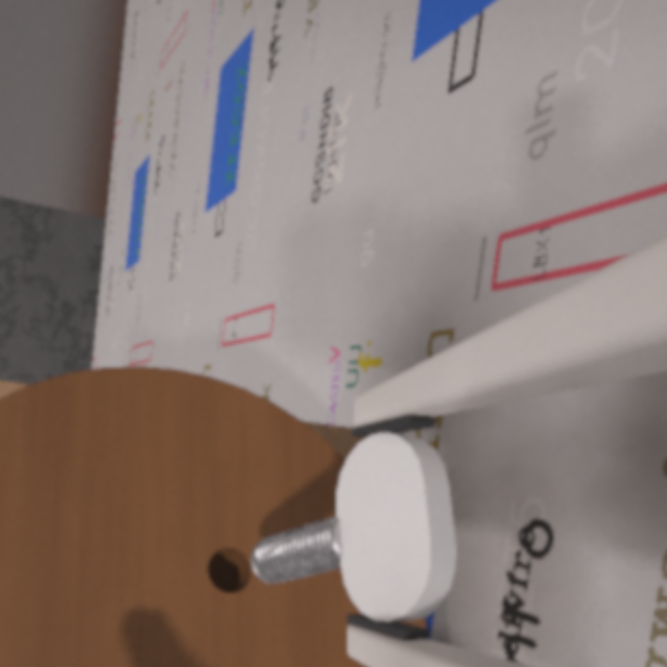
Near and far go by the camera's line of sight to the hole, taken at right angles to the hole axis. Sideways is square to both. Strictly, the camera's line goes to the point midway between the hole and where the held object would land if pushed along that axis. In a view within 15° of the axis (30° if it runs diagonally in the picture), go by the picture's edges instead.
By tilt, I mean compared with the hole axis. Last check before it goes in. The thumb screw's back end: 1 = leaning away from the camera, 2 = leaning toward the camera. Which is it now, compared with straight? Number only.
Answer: 1
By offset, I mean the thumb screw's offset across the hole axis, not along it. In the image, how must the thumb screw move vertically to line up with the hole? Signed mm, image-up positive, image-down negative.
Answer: +2 mm
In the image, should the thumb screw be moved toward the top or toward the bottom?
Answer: Top
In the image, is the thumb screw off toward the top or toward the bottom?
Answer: Bottom
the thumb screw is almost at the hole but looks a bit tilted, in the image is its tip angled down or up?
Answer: its tip is angled up.
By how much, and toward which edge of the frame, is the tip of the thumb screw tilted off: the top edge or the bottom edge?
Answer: 5° toward the top edge
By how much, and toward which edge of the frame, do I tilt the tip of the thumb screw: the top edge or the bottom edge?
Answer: 5° toward the bottom edge
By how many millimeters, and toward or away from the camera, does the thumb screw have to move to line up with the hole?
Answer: 1 mm toward the camera.
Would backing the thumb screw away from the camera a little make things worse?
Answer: Yes
